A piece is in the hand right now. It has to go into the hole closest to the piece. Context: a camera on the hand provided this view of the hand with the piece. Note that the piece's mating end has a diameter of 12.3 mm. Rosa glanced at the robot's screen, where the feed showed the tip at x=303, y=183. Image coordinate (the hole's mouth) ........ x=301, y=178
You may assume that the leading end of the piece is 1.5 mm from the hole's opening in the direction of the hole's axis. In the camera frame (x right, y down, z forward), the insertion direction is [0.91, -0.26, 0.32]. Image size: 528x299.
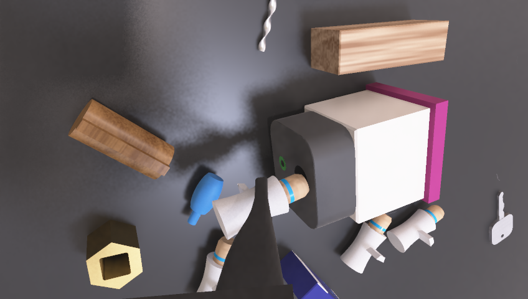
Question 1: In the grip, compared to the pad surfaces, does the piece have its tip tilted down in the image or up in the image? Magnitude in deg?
up, 6°
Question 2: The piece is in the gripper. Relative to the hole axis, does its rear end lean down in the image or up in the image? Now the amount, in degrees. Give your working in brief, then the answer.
Tip at x=303, y=183
30 mm back along its center line: x=249, y=207
If it were straight, that would be at x=248, y=201
The difference has a component of 5.8 px down in the image
At about 2.14 px/mm, that's 5.8 / 2.14 = 2.7 mm
Its rear end leans asin(2.7 / 30) = 5° that way, so its tip points up in the image
Answer: down, 5°
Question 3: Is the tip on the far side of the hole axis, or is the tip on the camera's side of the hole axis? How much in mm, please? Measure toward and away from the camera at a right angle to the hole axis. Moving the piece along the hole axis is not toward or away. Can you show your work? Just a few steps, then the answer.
Tip at x=303, y=183, hole at x=301, y=178
Gap along the axis ≈ 1.5 mm
Pushed straight in, it lands at x=306, y=182
Its miss has a component of 3.9 px towards the camera
Scale that way ≈ 0.79 px/mm
Offset = 3.9 / 0.79 = 4.9 mm
Answer: camera's side, 4.9 mm
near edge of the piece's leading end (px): x=307, y=182
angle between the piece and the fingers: 67°
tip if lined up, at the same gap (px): x=298, y=179
